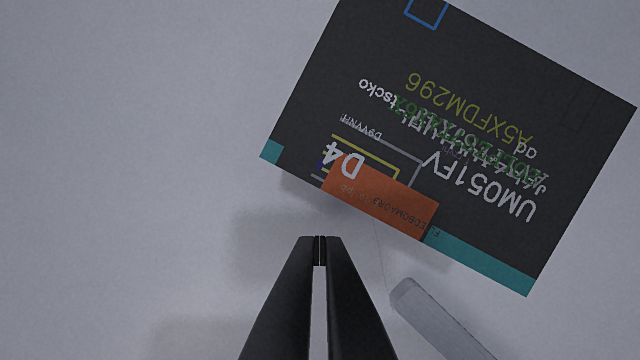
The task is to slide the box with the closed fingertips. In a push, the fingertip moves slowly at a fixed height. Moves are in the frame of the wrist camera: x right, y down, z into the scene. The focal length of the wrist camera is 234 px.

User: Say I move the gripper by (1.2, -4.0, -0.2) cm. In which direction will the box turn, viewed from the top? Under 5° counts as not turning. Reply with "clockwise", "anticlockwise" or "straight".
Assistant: clockwise

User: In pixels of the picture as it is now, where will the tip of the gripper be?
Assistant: (347, 147)

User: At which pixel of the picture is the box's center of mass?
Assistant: (413, 141)

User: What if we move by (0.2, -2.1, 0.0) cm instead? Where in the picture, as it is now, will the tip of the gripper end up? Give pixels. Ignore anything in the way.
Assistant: (323, 189)
